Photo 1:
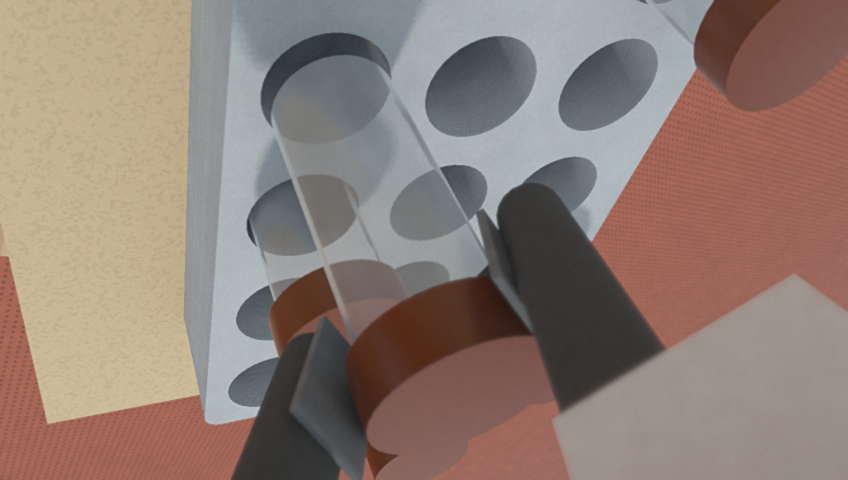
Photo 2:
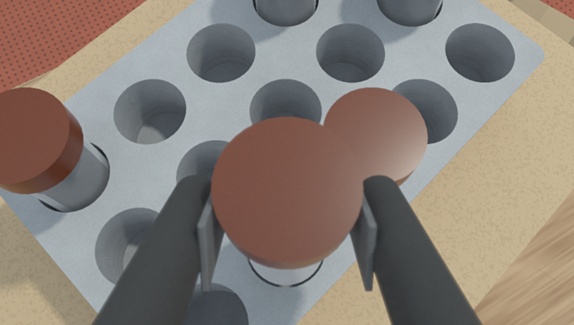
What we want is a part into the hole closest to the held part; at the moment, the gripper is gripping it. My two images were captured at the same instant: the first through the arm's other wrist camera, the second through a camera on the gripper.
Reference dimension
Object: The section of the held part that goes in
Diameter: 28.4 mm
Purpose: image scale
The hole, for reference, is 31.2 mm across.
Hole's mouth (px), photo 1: [327, 91]
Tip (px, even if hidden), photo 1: [333, 106]
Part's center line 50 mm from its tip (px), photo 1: [410, 275]
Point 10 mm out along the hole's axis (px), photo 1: [340, 119]
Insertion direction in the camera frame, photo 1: [-0.36, -0.72, 0.59]
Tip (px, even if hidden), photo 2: [285, 246]
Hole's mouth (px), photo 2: [285, 246]
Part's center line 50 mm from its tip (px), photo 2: [286, 214]
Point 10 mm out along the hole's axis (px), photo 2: [285, 241]
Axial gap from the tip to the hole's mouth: 7 mm
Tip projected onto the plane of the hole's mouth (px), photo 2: [285, 249]
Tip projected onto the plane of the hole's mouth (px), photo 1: [324, 89]
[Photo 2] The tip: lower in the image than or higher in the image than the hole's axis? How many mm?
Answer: Lower, 1 mm
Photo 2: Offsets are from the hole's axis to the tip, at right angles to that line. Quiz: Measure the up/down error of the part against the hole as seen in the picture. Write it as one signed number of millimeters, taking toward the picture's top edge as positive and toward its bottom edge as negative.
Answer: -1 mm
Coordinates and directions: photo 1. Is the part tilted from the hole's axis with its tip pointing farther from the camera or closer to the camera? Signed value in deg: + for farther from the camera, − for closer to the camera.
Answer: 0
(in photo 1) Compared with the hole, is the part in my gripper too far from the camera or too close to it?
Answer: It's too close to the camera.
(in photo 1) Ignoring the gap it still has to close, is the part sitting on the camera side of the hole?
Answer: Yes
